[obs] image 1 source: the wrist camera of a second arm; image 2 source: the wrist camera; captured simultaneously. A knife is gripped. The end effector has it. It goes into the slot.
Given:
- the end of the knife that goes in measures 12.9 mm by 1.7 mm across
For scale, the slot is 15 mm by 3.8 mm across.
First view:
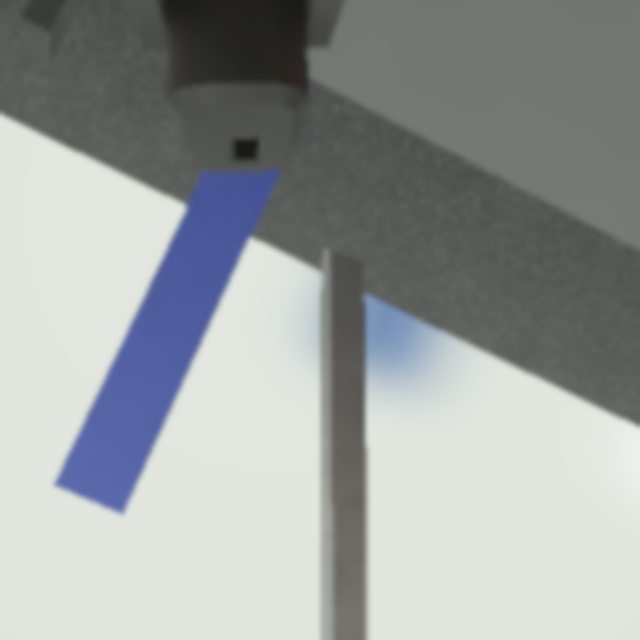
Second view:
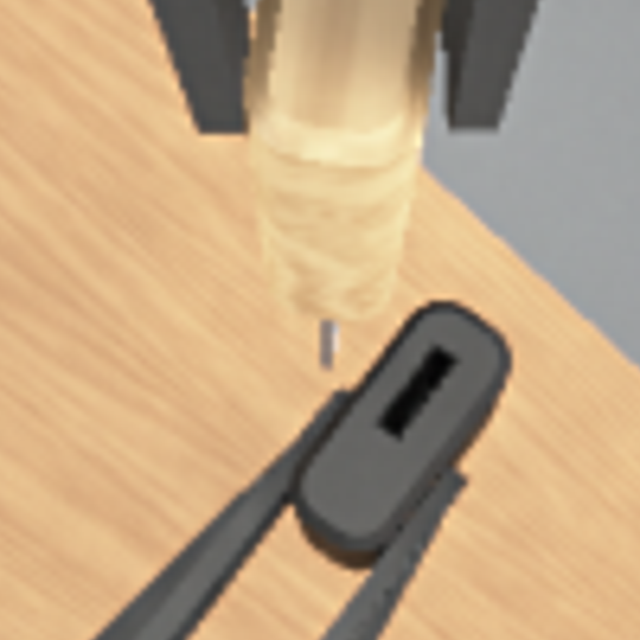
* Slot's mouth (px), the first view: (245, 151)
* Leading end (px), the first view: (343, 255)
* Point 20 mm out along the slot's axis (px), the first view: (248, 287)
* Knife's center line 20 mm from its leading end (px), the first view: (344, 399)
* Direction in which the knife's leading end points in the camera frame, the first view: [0.01, -0.98, 0.19]
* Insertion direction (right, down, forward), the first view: [-0.03, -0.98, 0.18]
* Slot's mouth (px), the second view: (416, 391)
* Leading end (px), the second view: (333, 328)
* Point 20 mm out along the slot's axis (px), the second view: (421, 363)
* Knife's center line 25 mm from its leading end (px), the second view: (334, 290)
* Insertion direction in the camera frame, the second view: [-0.05, 0.16, 0.99]
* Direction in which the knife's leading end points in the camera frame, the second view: [-0.08, 0.13, 0.99]
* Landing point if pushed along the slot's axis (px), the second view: (334, 353)
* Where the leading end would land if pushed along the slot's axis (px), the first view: (339, 145)
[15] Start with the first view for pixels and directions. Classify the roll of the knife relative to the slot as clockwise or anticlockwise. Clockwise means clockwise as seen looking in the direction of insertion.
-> Anticlockwise
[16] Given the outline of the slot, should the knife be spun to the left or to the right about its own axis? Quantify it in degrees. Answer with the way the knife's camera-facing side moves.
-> 28.2 degrees right
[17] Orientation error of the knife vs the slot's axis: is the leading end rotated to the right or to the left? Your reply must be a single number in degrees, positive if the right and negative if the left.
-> 2.1
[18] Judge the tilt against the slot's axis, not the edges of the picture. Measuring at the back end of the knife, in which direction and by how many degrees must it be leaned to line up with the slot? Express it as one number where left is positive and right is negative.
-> -2.1°
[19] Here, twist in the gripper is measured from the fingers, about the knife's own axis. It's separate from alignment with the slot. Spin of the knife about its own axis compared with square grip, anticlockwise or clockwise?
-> Clockwise
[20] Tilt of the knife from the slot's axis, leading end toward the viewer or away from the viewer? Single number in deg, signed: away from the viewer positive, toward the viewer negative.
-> 0.6
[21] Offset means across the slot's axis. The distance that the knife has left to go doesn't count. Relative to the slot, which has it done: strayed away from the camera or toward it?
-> toward
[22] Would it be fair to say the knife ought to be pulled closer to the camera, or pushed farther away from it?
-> pushed
